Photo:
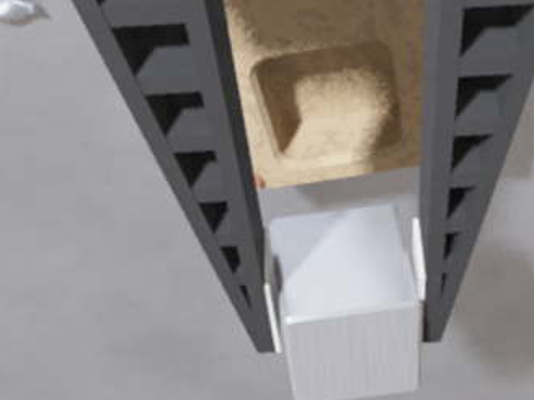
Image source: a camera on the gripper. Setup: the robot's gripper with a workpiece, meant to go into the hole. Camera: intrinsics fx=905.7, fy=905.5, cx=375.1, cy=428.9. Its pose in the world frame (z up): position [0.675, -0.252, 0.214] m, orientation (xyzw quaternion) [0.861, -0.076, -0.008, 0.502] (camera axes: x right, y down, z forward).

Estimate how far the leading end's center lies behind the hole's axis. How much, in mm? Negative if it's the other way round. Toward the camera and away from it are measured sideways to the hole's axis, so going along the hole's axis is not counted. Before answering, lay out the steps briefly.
Leading end at (336, 257), hole at (332, 109)
Gap along the axis ≈ 49.1 mm
Pushed straight in, it lands at (328, 105)
Its miss has a component of 4.5 px toward the viewer
Scale that way ≈ 3.23 px/mm
Offset = 4.5 / 3.23 = 1.4 mm
Answer: -1.4
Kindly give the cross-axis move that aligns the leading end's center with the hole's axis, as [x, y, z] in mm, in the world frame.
[0.9, -1.5, 0.0]
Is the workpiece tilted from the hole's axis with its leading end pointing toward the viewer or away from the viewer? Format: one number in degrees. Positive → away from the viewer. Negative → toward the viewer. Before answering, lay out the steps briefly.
Leading end at (336, 257)
30 mm back along its center line: (355, 357)
If it were straight, that would be at (342, 370)
The difference has a component of 10.0 px toward the viewer
At about 2.74 px/mm, that's 10.0 / 2.74 = 3.6 mm
Its tail end leans asin(3.6 / 30) = 7° that way, so its leading end points away from the viewer
Answer: +7
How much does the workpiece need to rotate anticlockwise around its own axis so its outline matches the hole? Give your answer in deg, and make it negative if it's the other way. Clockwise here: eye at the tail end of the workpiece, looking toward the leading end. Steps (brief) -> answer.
Across its leading end, its midline runs from (279, 264) to (393, 250)
Matched to the hole, that would run from (280, 269) to (393, 244)
So it's rolled about 7° clockwise
Answer: +7
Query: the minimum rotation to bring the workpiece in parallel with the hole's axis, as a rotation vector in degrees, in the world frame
[6, -6, 0]
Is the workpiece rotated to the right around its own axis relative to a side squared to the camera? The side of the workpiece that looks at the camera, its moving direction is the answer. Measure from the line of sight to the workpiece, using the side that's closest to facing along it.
Yes
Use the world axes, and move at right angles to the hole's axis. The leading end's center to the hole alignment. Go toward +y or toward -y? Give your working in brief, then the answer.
Move to the right ≈ 1.1 mm, along [0.99, -0.14, 0.00]
Move away from the viewer ≈ 1.4 mm, along [-0.14, -0.99, 0.00]
y: 1.1 × -0.14 + 1.4 × -0.99 = -1.5 mm
Answer: -y
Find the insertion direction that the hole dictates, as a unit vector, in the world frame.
[0.00, 0.00, -1.00]
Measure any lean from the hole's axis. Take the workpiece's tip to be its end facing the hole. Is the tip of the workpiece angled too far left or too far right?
Too far left
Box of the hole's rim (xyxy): [251, 42, 405, 167]
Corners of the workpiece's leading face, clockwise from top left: (272, 219), (392, 204), (394, 291), (285, 305)
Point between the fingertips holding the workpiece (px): (347, 319)
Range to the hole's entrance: 24.1 cm
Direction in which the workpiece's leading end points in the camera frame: [-0.15, -0.79, 0.59]
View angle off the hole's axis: 41 degrees
